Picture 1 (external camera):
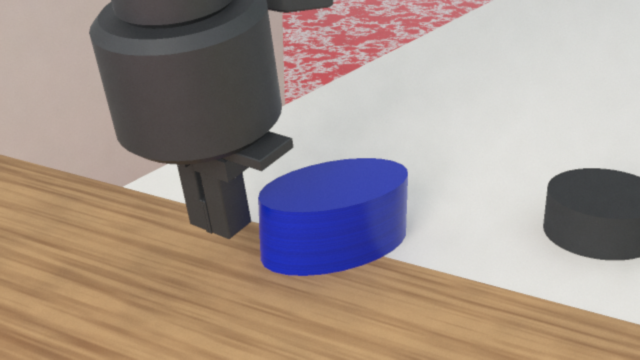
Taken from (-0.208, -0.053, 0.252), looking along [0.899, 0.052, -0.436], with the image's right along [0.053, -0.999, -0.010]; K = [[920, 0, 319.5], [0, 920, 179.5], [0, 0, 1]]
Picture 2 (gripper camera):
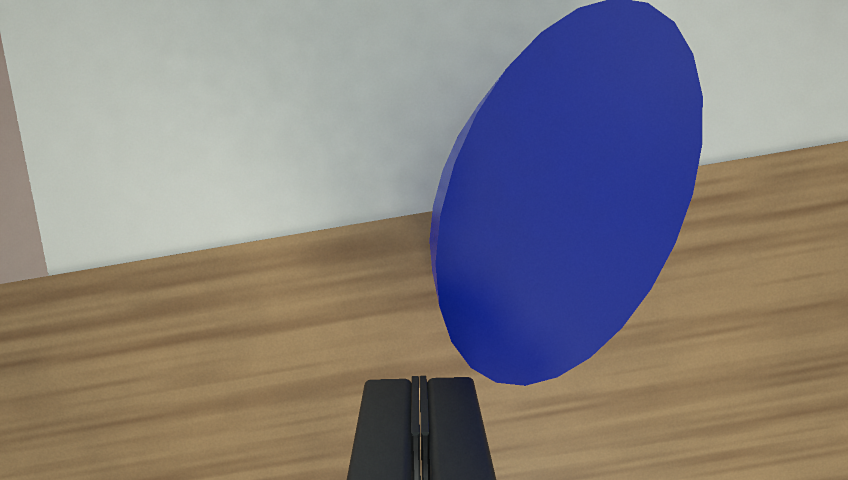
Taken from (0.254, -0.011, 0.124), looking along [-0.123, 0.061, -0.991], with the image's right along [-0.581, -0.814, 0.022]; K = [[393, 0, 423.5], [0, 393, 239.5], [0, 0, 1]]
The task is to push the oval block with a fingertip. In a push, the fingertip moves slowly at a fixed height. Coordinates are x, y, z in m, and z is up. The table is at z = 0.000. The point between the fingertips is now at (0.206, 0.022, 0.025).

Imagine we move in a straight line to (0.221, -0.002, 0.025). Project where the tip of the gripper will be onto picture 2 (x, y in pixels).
(461, 308)

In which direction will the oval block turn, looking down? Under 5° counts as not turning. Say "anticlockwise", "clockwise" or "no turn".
no turn
